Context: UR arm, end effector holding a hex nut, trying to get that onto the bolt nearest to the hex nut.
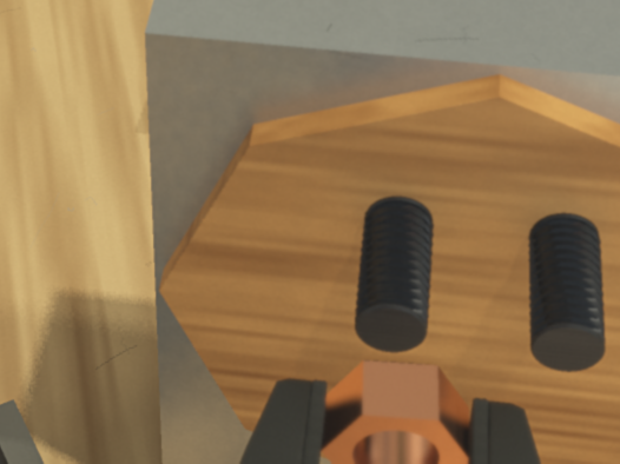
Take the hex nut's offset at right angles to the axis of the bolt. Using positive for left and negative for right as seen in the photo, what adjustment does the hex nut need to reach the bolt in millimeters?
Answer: +1.3 mm
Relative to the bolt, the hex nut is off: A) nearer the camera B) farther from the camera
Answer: B
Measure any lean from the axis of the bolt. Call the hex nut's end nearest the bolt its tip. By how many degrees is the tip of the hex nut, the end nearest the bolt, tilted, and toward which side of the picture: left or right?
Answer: 3° to the left
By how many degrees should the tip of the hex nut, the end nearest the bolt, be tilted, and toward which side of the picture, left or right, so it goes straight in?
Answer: 3° to the right
